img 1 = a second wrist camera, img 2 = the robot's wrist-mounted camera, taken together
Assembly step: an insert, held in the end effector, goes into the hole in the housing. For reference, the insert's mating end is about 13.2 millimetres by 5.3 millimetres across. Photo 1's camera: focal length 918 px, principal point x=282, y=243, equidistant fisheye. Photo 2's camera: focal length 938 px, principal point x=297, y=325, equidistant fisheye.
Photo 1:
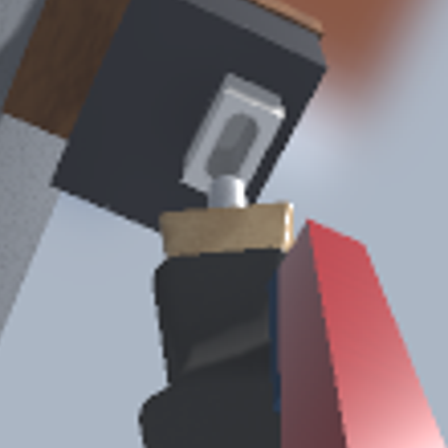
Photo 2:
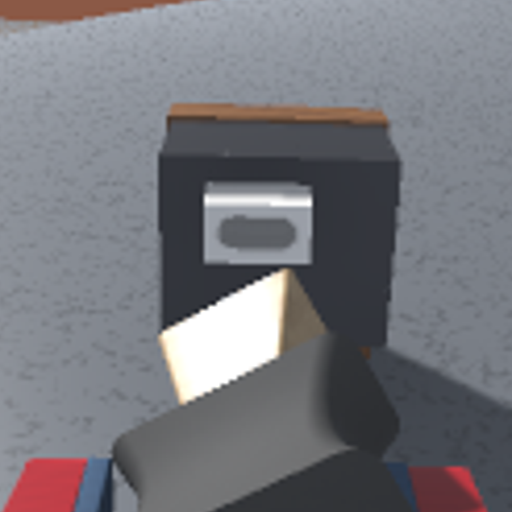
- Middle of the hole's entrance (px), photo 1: x=231, y=150
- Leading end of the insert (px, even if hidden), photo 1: x=229, y=214
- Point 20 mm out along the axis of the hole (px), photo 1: x=229, y=193
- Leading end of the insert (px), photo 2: x=255, y=301
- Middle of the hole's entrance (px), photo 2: x=257, y=234
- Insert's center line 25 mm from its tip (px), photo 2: x=254, y=377
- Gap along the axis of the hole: 28.4 mm
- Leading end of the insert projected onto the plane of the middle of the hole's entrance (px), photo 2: x=256, y=235
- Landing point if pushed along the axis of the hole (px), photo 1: x=231, y=149
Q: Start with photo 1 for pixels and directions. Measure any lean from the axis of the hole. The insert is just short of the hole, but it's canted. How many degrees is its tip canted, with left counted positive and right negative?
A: +2°
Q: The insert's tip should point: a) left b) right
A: b
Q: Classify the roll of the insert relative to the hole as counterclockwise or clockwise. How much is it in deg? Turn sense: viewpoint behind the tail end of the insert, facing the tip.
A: Counterclockwise, 31 degrees
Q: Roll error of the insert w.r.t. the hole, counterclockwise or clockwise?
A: Counterclockwise
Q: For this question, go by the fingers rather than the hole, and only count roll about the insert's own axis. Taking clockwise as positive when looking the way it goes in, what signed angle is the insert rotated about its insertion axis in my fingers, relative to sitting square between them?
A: -31°
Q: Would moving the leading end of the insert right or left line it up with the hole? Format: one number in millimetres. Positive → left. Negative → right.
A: 0.0
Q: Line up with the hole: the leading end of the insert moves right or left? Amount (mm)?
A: 0.0 mm
